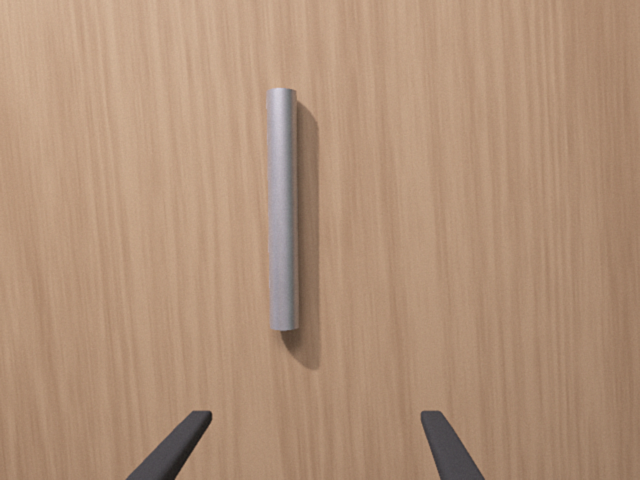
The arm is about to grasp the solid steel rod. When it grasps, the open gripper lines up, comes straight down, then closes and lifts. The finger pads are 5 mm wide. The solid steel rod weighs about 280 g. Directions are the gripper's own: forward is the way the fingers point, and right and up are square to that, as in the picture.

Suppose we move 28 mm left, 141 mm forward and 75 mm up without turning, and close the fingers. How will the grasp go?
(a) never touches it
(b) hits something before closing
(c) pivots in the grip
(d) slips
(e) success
e
